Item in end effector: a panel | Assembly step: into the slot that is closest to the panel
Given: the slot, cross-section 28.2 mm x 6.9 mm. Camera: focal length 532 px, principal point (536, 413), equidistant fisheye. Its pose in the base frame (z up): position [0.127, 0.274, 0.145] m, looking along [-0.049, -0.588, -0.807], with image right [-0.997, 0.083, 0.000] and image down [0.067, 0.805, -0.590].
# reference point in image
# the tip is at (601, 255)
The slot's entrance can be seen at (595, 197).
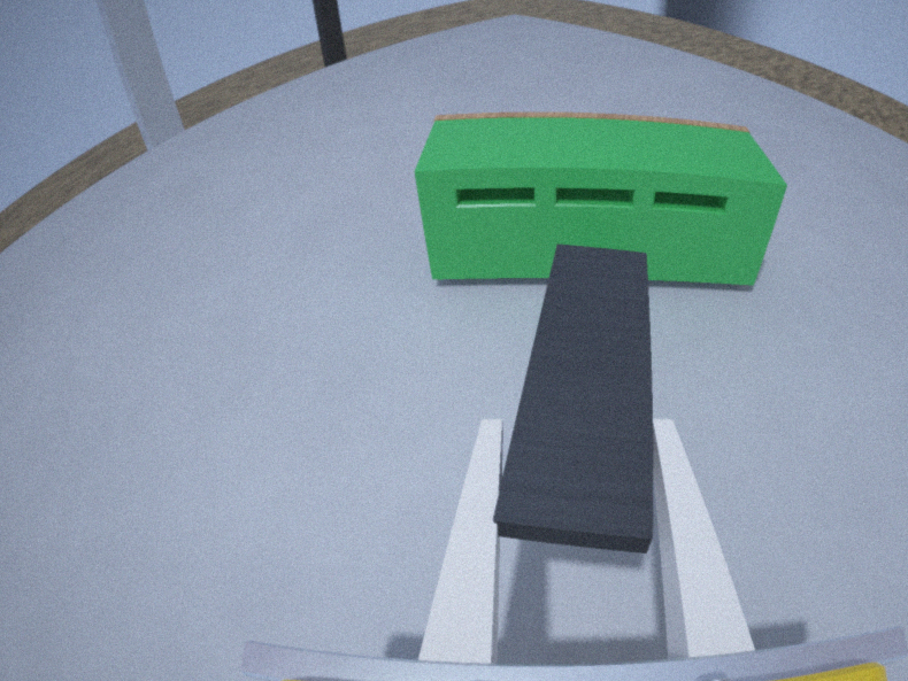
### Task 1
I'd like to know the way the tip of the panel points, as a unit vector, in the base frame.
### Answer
[-0.22, -0.97, -0.13]
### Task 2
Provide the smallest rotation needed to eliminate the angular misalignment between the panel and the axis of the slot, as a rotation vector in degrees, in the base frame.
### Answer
[-8, 1, 8]
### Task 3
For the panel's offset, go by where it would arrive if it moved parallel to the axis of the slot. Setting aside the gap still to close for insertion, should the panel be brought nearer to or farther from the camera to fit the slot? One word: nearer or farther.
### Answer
farther
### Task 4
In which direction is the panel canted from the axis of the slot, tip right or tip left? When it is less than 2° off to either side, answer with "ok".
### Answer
right
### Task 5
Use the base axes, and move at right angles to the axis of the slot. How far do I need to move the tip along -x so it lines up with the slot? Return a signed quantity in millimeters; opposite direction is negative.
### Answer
2
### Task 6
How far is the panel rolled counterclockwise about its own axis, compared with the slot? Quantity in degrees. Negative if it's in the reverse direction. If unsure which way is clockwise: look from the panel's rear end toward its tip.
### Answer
0
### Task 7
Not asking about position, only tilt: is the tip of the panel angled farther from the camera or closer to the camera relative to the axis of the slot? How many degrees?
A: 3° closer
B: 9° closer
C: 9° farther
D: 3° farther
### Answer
C
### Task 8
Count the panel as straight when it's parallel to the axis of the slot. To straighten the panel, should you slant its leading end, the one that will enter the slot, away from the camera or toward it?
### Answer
toward
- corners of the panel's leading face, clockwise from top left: (557, 243), (646, 252), (644, 268), (556, 259)
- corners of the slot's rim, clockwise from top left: (556, 188), (634, 191), (632, 206), (556, 204)
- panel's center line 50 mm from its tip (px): (591, 361)
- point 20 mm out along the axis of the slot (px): (600, 227)
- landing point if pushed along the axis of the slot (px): (590, 188)
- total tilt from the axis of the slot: 11°
